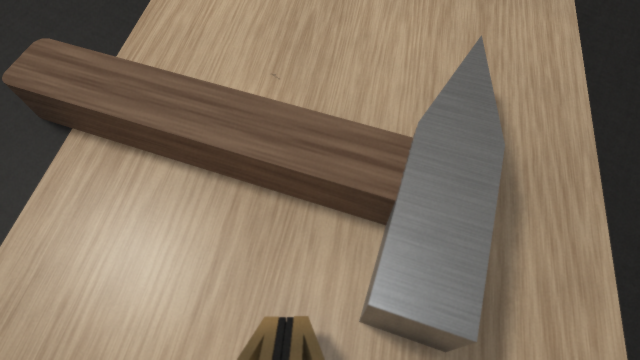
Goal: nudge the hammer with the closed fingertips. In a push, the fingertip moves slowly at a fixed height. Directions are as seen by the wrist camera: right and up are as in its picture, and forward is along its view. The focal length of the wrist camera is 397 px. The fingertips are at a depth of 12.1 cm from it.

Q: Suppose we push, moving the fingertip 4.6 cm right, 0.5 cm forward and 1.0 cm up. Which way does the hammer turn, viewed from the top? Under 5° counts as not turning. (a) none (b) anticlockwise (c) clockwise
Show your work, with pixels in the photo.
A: The push goes from [286, 328] to [432, 291].
In the photo, it goes mostly right.
The center of mass is at [416, 192]. Projected to the push's height, it's at [413, 198].
The push's line passes below the center of mass.
Pushing right, below the center of mass, turns it counterclockwise.
Answer: b
